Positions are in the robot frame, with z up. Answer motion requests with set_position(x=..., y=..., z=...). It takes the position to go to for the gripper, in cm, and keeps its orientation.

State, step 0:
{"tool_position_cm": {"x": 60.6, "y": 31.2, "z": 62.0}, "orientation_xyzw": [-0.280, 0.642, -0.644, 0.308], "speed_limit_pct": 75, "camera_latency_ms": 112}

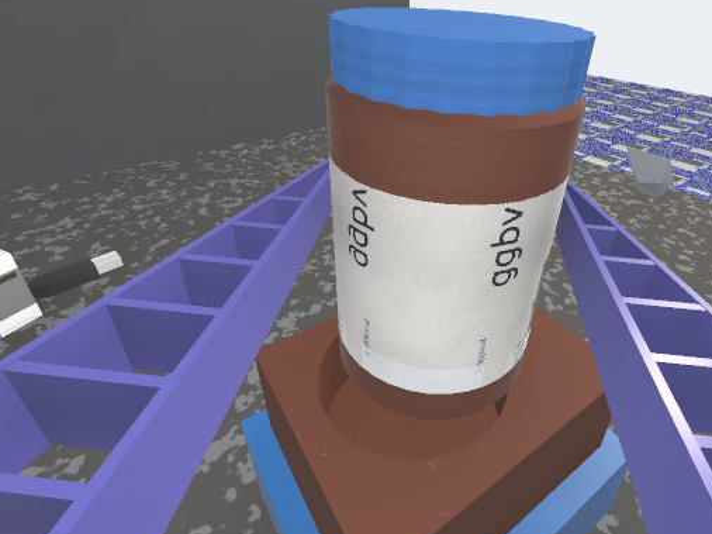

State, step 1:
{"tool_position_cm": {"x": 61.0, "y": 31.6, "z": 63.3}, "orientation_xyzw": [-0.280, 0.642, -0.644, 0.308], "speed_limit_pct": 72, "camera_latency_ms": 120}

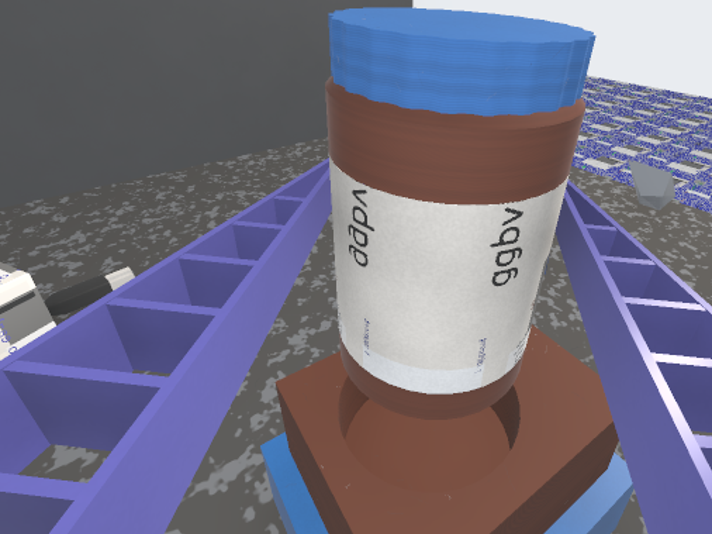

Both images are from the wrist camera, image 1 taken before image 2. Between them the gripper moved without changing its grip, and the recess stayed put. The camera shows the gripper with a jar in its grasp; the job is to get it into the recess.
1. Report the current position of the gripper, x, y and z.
{"x": 61.0, "y": 31.6, "z": 63.3}
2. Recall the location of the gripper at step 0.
{"x": 60.6, "y": 31.2, "z": 62.0}
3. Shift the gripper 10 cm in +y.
set_position(x=61.0, y=41.6, z=63.3)
